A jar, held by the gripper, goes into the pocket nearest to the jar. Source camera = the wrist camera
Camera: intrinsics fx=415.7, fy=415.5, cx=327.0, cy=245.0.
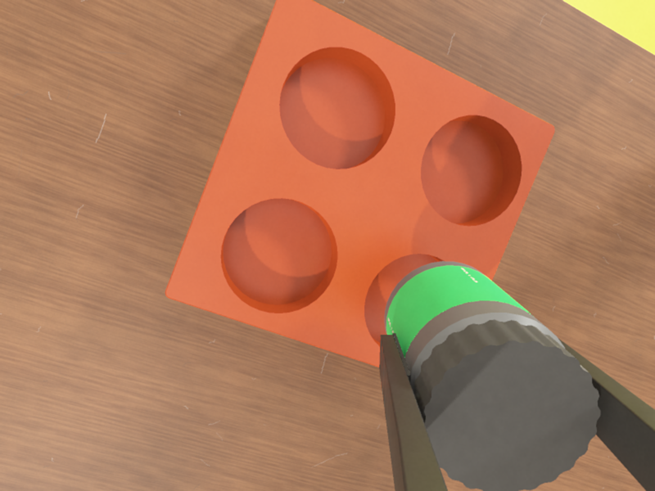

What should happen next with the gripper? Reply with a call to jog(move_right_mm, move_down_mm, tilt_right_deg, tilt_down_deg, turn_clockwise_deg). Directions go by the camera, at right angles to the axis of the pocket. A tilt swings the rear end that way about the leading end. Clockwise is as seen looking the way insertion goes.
jog(2.2, 5.2, 10, -7, 0)
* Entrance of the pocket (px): [416, 307]
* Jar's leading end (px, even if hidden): [441, 315]
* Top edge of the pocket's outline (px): [417, 253]
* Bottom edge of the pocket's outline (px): [414, 358]
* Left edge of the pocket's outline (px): [364, 309]
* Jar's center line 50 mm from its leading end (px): [487, 384]
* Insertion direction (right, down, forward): [-0.18, -0.12, 0.98]
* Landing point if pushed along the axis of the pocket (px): [412, 296]
